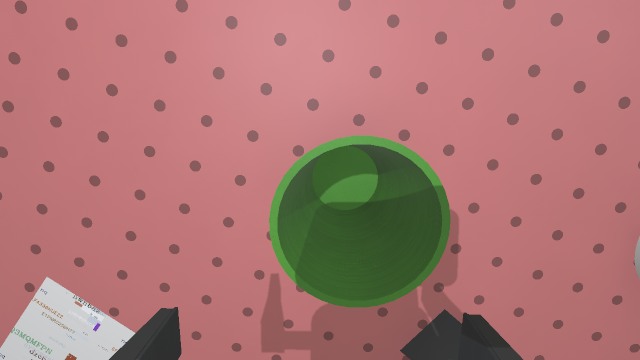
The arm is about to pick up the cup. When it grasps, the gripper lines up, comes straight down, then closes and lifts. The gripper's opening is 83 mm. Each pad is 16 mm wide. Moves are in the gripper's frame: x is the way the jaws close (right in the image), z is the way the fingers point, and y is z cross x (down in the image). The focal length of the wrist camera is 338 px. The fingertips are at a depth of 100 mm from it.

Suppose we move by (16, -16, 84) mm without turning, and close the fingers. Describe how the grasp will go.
It's held firmly, and lifts cleanly.

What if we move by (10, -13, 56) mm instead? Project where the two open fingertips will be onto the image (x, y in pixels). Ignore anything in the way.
(252, 225) and (436, 229)

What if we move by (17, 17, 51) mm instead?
(266, 291) and (448, 294)

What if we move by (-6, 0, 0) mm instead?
(161, 329) and (441, 335)

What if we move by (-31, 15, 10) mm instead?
(103, 348) and (349, 353)

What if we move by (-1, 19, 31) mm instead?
(213, 323) and (422, 327)

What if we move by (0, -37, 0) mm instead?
(170, 211) and (474, 216)

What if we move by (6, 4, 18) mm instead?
(219, 309) and (456, 314)

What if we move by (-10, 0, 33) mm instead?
(190, 275) and (402, 279)
